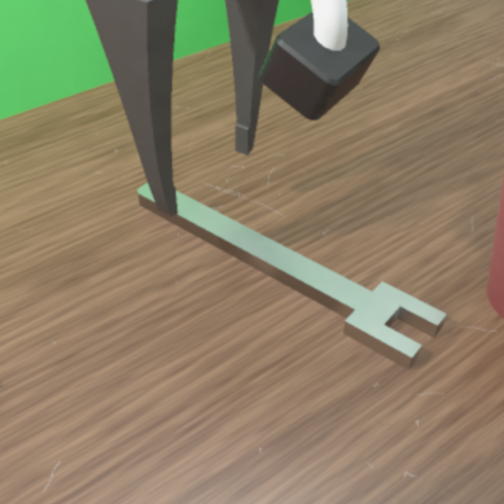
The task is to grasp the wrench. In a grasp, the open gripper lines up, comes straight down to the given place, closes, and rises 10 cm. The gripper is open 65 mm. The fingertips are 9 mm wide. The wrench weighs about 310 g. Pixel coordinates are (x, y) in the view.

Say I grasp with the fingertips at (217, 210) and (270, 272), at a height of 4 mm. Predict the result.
A finger hits the wrench on the way in.
